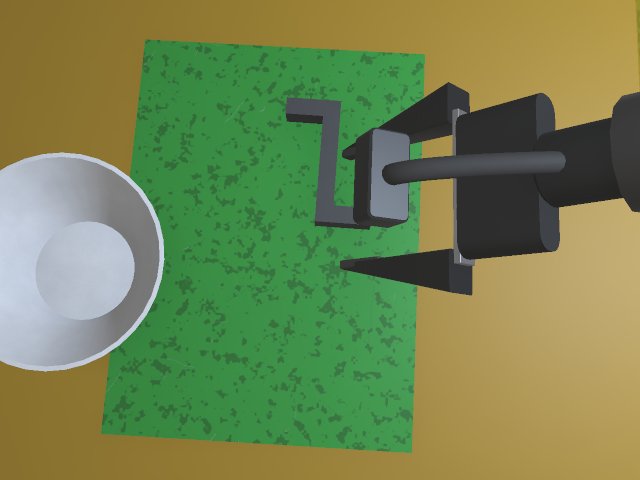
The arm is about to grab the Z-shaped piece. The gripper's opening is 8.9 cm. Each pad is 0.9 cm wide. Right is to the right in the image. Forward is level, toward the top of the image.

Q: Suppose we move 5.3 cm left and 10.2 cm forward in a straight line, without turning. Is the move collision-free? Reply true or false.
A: false
